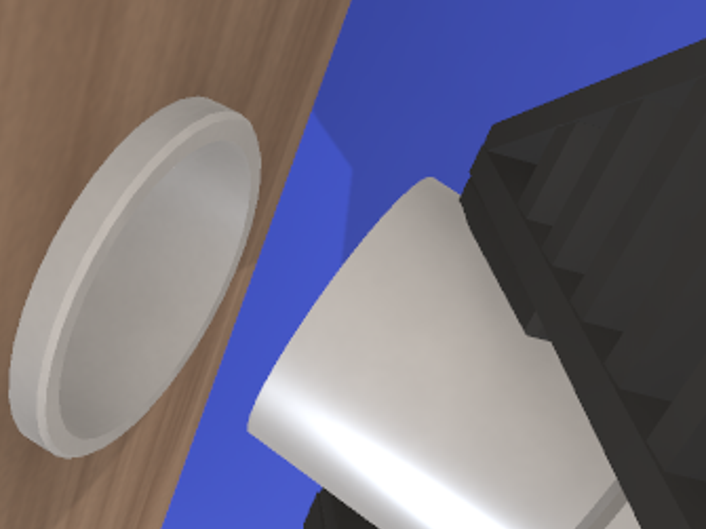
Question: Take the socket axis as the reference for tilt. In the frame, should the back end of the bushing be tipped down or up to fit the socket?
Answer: up
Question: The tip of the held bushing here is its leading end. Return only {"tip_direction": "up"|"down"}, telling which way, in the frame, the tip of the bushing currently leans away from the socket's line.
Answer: {"tip_direction": "up"}
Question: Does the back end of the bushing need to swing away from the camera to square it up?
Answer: No
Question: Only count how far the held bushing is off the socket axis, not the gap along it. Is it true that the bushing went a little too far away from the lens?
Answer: Yes
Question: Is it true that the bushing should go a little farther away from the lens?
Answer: No
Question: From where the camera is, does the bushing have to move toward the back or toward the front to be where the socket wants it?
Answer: front
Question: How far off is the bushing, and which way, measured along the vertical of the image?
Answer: 5.1 mm toward the top
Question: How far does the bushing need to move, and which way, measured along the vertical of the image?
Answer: 5.1 mm toward the bottom
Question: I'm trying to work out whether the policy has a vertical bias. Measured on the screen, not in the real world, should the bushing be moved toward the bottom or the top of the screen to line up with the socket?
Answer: Bottom
